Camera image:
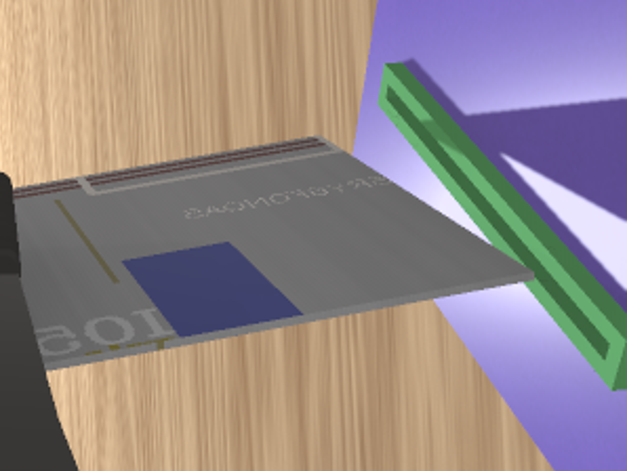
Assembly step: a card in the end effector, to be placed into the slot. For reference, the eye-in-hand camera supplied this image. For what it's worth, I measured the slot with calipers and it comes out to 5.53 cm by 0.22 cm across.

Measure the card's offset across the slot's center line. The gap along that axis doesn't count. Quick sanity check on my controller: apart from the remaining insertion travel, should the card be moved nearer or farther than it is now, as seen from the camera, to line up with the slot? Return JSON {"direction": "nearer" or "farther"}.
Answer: {"direction": "nearer"}
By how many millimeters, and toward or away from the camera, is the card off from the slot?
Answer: 2.1 mm away from the camera.
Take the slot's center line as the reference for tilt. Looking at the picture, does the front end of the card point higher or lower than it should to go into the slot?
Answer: higher
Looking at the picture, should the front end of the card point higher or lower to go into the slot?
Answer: lower
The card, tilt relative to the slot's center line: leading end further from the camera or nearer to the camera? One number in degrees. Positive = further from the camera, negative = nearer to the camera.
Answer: -1
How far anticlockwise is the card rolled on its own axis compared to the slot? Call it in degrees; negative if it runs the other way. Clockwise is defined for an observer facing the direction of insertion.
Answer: 15
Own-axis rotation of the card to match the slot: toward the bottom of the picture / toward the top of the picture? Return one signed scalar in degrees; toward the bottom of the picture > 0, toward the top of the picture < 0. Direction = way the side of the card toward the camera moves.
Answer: 15
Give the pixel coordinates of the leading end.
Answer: [412, 196]
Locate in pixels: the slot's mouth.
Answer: [481, 203]
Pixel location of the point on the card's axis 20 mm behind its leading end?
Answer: [250, 224]
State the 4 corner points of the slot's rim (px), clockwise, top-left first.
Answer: [388, 84], [608, 342], [604, 360], [386, 99]
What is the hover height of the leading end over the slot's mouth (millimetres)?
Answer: 7.5
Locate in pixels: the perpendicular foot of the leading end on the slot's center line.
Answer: [421, 207]
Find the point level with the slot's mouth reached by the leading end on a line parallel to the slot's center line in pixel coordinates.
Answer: [471, 192]
